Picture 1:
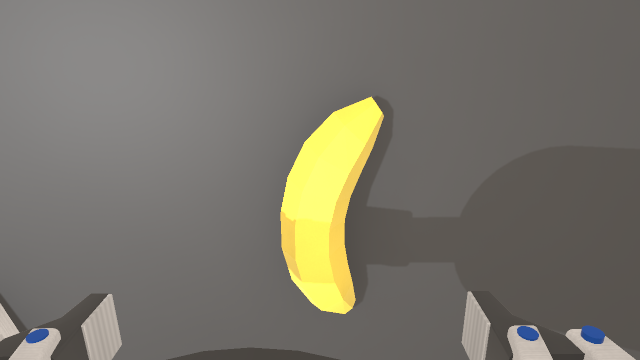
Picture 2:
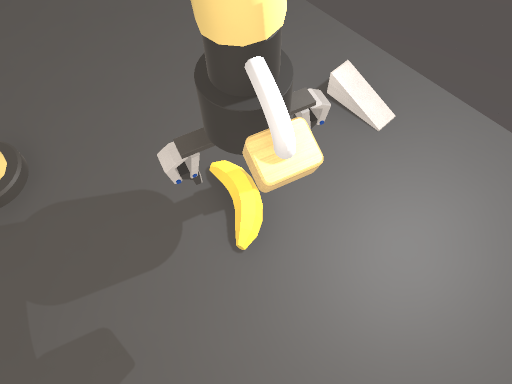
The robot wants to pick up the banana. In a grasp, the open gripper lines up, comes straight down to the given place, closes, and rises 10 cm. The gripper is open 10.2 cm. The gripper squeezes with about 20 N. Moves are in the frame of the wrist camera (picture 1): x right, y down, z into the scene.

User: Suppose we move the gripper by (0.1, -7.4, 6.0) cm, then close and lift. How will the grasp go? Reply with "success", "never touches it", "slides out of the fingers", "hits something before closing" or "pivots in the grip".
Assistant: slides out of the fingers
